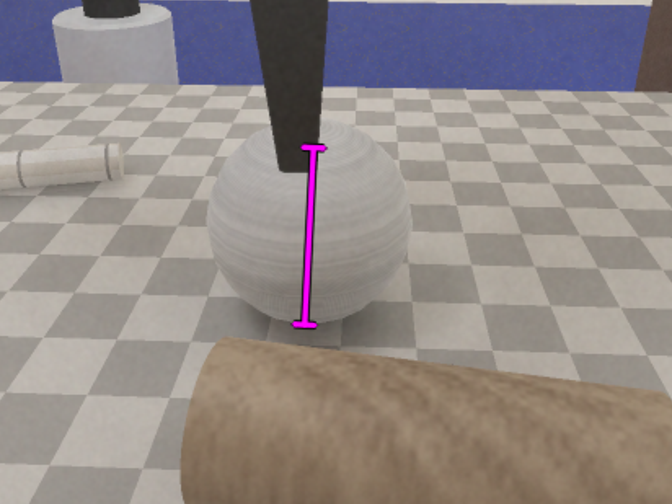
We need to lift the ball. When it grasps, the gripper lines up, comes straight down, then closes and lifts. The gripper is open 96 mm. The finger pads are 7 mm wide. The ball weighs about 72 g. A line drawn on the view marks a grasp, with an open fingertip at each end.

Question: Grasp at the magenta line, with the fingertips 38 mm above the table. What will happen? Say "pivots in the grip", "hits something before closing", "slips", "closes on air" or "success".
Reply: success
